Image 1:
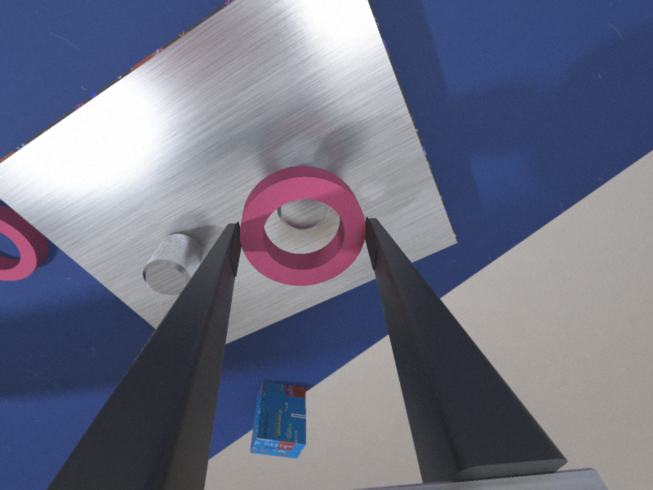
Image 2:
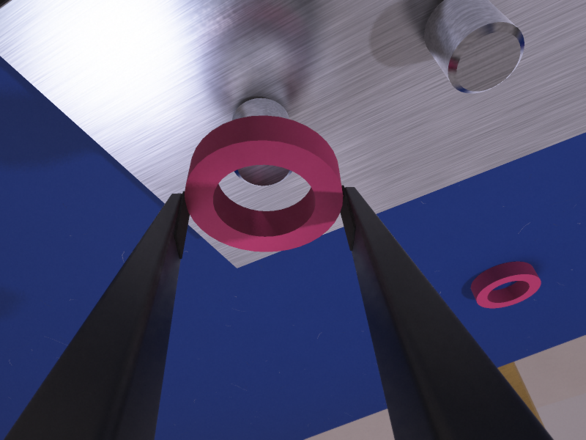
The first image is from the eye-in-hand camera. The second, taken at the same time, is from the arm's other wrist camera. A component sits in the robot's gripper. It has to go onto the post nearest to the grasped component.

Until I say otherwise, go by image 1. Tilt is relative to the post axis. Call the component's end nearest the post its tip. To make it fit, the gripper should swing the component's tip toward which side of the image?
Right
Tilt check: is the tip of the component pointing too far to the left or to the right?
left
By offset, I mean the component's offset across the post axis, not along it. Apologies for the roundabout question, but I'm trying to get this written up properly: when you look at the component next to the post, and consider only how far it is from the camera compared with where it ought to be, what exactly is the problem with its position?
It's too far from the camera
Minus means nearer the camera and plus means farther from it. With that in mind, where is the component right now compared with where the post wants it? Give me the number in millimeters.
+1.5 mm
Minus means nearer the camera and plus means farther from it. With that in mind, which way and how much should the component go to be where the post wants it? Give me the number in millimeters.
-1.5 mm
